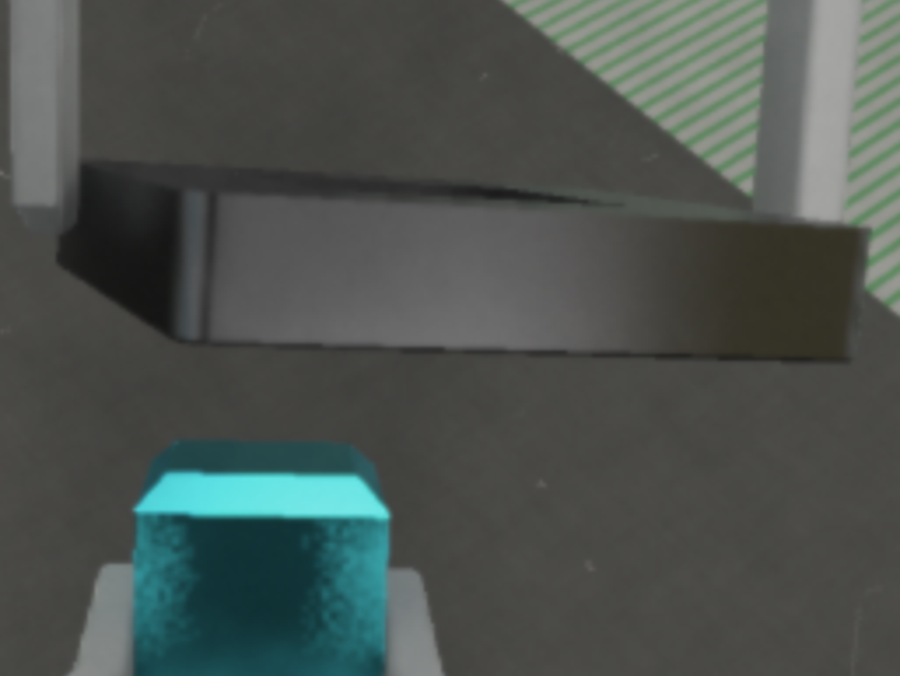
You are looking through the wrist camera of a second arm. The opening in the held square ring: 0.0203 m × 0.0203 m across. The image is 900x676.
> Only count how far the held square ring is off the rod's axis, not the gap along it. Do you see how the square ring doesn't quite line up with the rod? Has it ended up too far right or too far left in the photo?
It's ended up too far right.

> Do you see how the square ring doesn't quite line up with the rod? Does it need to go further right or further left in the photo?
It needs to go further left.

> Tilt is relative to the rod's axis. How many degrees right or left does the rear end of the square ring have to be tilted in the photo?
3° left.

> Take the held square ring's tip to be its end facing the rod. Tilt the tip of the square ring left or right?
Right

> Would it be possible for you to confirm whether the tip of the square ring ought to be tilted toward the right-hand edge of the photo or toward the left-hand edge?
It ought to be tilted toward the right-hand edge.
